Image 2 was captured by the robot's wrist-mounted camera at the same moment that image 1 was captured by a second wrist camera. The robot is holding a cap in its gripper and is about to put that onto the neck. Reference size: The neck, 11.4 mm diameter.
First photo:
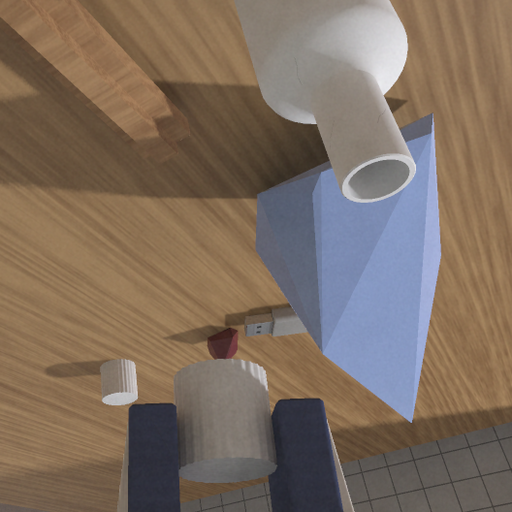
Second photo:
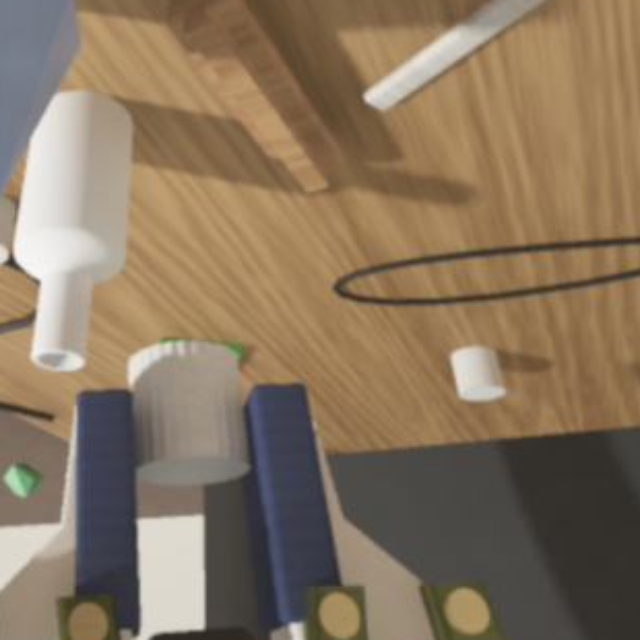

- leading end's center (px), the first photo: [219, 377]
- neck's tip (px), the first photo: [378, 180]
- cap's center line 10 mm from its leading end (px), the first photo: [224, 431]
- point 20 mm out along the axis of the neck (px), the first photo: [425, 295]
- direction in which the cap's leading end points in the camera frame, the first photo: [-0.03, -0.81, 0.59]
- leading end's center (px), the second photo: [182, 362]
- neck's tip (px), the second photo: [58, 360]
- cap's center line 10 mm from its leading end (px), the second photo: [188, 425]
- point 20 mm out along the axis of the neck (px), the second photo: [47, 458]
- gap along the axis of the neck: 13.6 mm
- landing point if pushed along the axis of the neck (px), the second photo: [183, 285]
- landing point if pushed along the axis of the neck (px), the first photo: [208, 311]
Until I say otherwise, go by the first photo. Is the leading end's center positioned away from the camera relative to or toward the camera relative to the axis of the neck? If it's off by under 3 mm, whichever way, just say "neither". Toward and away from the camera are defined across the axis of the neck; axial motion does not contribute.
away
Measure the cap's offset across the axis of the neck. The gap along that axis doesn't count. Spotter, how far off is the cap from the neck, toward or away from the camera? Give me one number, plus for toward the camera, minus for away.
-29.3 mm
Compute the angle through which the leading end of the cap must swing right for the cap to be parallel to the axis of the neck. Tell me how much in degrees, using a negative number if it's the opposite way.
-4
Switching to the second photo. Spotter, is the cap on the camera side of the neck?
Yes
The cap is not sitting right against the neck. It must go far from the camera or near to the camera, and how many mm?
Far from the camera, by 38.4 mm.
